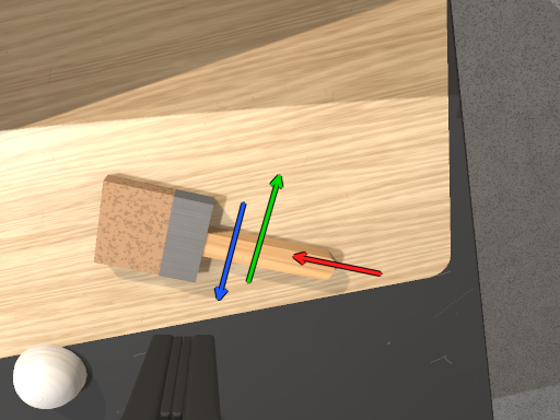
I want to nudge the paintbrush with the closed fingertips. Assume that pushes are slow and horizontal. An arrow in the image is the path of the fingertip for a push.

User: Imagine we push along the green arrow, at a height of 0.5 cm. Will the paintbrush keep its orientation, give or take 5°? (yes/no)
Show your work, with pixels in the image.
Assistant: The push goes from (248, 281) to (278, 176).
In the image, it goes mostly up.
The center of mass is at (192, 238).
The push's line passes right of the center of mass.
Pushing up, right of the center of mass, turns it counterclockwise.
Answer: no
